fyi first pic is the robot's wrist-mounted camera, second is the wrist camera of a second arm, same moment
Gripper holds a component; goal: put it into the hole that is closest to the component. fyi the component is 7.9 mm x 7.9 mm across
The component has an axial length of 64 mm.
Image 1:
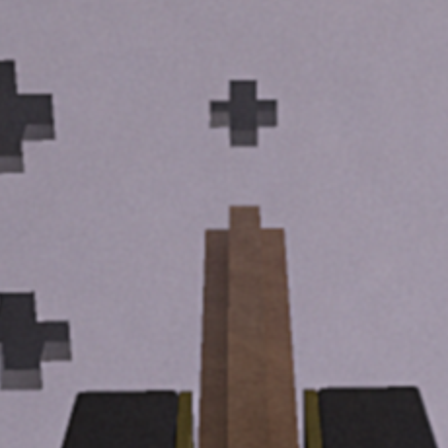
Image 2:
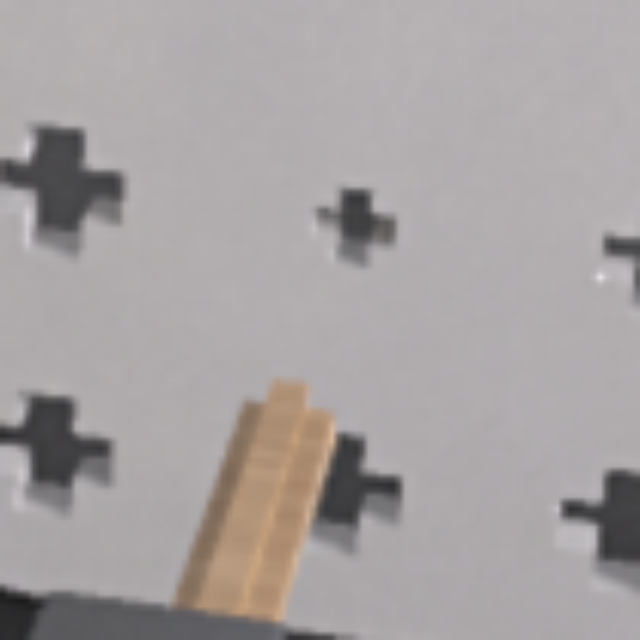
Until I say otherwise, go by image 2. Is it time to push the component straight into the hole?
Yes. It's lined up and straight, so slide it straight in.

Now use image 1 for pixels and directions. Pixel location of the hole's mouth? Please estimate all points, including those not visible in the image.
(243, 113)

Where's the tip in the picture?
(245, 241)

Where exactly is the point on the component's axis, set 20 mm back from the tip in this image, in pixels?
(246, 326)

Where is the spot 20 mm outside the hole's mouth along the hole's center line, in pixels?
(244, 172)

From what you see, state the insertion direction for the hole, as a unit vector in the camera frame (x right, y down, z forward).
[0.00, -0.52, 0.85]

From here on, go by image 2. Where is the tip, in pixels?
(289, 419)

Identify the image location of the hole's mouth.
(352, 227)

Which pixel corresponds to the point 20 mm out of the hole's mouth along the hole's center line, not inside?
(323, 317)

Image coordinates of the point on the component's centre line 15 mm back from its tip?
(262, 505)

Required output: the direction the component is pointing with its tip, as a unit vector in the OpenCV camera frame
[0.19, -0.42, 0.89]

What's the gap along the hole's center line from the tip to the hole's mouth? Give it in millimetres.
39.9 mm

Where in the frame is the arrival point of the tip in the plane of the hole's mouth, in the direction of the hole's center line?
(352, 227)

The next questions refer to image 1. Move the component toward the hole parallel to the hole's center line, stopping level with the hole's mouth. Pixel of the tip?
(243, 113)
